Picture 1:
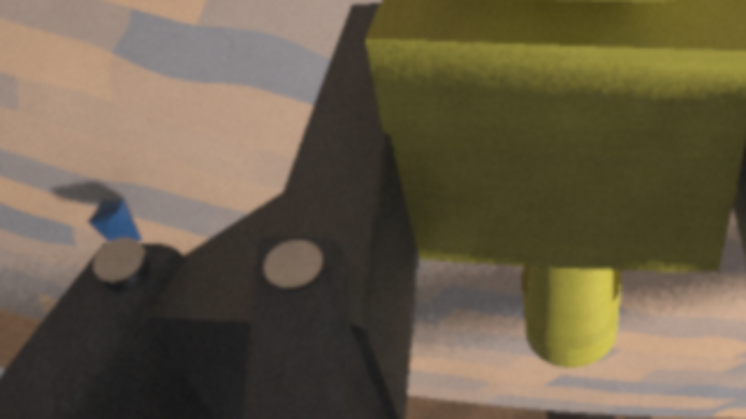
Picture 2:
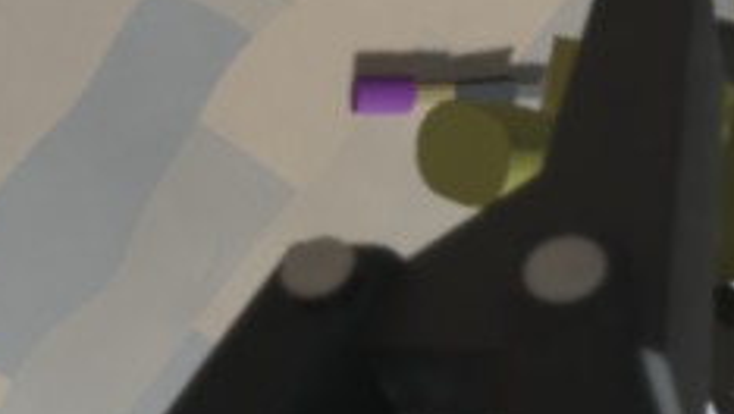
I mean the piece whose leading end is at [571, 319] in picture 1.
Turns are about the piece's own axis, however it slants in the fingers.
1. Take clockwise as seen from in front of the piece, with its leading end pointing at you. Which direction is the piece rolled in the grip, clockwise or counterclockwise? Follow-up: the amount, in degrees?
6 deg counterclockwise
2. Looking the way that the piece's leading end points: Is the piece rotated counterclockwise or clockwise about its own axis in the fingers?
Clockwise
